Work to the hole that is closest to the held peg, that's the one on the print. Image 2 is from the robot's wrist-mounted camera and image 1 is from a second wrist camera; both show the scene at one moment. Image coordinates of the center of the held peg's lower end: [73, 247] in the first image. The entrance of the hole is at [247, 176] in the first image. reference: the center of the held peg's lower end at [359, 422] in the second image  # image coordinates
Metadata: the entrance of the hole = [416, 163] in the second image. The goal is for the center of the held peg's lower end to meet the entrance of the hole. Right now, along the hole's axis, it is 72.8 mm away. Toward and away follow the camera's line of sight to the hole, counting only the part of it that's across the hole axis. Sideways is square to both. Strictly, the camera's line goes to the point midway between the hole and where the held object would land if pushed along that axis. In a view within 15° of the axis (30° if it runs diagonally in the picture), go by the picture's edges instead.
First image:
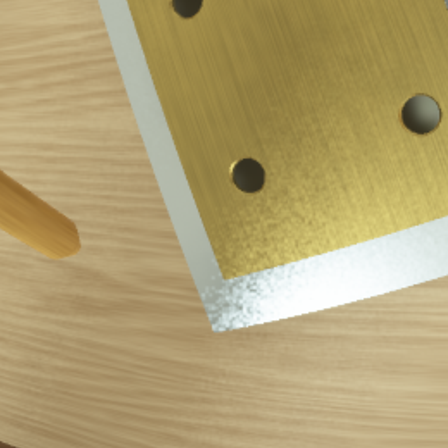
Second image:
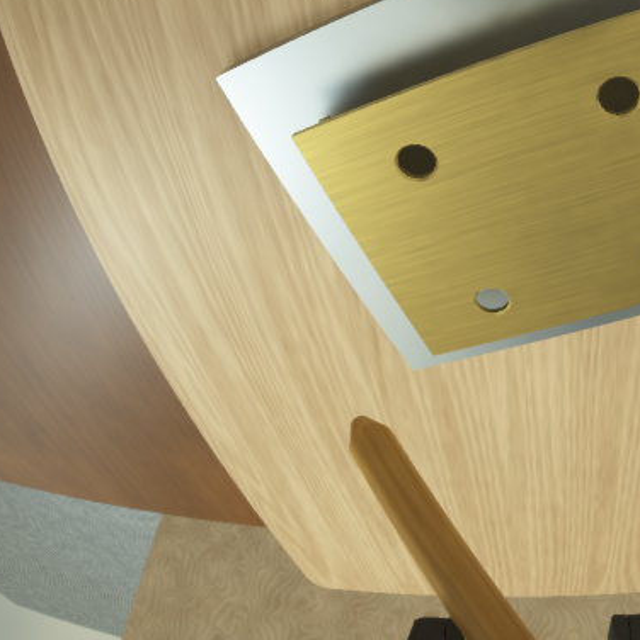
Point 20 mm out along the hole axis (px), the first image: [213, 191]
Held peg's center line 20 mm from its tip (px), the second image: [421, 523]
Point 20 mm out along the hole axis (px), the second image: [403, 213]
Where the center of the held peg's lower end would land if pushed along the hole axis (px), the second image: [419, 165]
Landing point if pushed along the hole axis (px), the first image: [249, 173]
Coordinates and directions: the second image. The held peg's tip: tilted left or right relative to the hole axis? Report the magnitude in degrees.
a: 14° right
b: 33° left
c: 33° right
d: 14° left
b
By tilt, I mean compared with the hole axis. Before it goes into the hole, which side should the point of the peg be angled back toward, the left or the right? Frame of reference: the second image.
It should be angled back toward the right.
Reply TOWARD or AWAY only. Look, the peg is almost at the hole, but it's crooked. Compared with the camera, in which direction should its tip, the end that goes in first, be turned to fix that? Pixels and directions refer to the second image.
TOWARD
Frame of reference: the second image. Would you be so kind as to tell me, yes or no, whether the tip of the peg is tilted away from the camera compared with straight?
Yes
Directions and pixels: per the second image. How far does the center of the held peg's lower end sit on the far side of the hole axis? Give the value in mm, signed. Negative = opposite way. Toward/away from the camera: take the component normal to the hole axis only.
0
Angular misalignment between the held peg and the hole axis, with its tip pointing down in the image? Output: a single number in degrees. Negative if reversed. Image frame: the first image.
31
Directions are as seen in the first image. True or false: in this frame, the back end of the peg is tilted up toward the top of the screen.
True
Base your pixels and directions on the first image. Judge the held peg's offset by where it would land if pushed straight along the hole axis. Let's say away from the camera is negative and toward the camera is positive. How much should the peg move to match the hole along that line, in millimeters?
-1 mm
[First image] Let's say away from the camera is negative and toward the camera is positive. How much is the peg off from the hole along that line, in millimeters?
+1 mm
